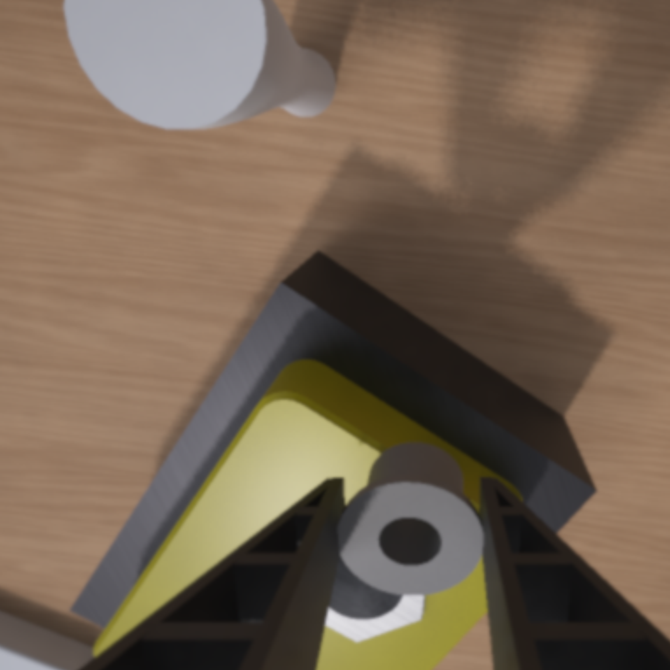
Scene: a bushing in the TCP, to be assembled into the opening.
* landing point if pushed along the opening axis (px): (416, 472)
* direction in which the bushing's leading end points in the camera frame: [0.03, -0.38, 0.92]
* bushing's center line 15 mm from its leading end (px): (410, 537)
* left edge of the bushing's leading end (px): (368, 475)
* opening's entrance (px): (360, 585)
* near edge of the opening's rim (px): (365, 549)
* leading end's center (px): (415, 482)
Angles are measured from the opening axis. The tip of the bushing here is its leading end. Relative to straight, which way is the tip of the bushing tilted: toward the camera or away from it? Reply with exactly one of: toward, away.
toward
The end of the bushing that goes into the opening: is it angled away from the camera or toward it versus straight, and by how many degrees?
Toward the camera, 5°
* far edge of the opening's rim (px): (356, 619)
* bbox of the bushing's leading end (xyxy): [368, 442, 462, 519]
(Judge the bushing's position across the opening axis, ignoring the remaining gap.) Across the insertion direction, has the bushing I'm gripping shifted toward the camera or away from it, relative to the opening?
It has shifted toward the camera.
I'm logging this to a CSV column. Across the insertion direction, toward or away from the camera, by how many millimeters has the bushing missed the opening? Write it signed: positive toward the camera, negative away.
31
